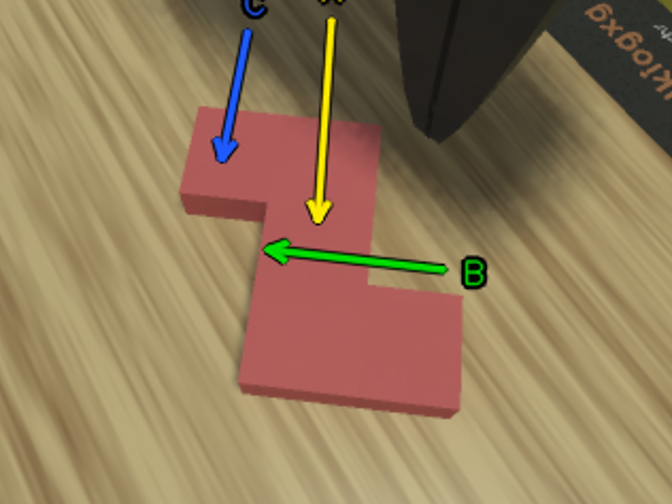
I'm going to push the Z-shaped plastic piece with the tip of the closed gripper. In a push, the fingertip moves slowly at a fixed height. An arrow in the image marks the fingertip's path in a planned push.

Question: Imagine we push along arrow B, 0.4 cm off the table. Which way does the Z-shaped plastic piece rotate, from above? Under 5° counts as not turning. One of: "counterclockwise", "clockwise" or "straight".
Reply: straight

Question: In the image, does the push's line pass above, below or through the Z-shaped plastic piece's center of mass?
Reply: Through it

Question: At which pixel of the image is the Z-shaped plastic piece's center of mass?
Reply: (315, 252)

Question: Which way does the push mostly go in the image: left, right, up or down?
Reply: left
